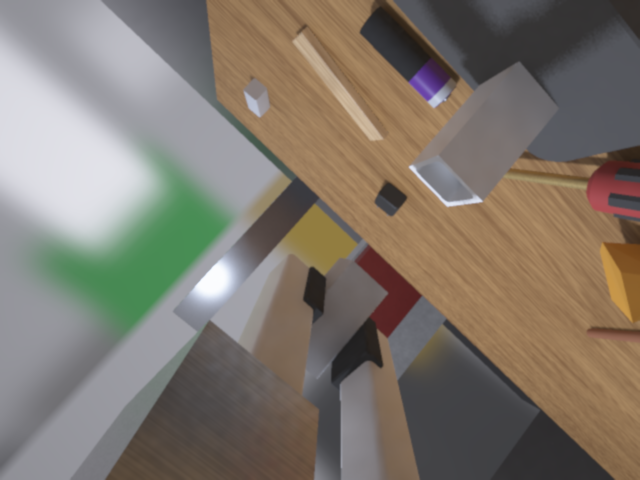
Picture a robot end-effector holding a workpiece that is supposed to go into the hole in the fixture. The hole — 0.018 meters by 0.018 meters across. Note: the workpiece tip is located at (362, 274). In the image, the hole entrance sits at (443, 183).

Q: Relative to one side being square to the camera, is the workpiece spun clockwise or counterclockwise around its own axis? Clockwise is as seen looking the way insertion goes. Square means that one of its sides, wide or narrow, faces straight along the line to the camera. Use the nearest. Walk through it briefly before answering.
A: Across its leading end, its midline runs from (345, 258) to (379, 290)
Square to the camera, that would run from (344, 259) to (381, 290)
So it's rolled about 18° clockwise
Answer: clockwise

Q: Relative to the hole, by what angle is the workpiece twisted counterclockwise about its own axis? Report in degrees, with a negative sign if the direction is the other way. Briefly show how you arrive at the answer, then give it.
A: Across its leading end, its midline runs from (345, 258) to (379, 290)
Matched to the hole, that would run from (345, 258) to (379, 290)
So it's rolled about 0°
Answer: 0
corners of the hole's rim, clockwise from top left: (414, 169), (439, 160), (475, 198), (446, 202)
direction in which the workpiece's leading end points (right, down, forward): [0.65, -0.75, 0.14]
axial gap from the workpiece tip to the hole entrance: 43.2 mm
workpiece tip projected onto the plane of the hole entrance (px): (441, 181)
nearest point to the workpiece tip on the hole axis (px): (364, 276)
